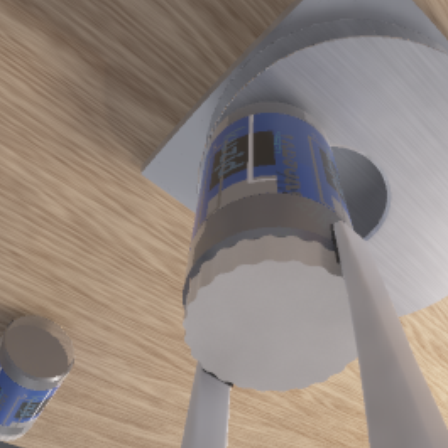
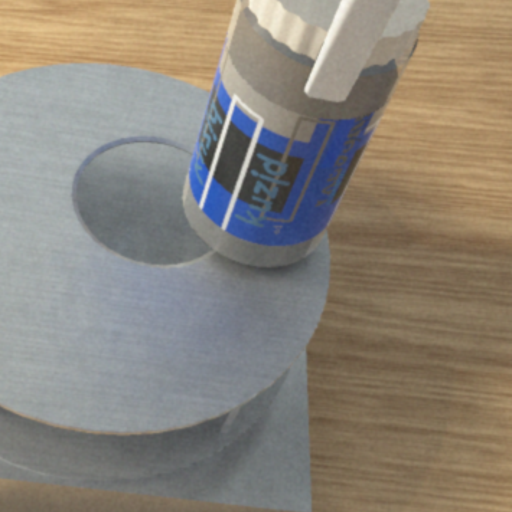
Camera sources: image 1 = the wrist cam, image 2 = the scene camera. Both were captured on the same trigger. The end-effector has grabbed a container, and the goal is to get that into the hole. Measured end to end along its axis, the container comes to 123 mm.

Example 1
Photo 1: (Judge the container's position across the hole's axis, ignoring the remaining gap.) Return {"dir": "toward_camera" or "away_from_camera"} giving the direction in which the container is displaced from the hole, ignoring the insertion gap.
{"dir": "toward_camera"}
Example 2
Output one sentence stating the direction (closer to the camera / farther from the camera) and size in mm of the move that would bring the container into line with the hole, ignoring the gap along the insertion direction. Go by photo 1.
Move it 31.5 mm farther from the camera.
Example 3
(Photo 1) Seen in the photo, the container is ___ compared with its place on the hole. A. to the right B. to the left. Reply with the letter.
B
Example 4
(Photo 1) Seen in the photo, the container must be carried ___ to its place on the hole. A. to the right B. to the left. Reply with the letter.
A
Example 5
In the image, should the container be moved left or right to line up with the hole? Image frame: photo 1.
Right
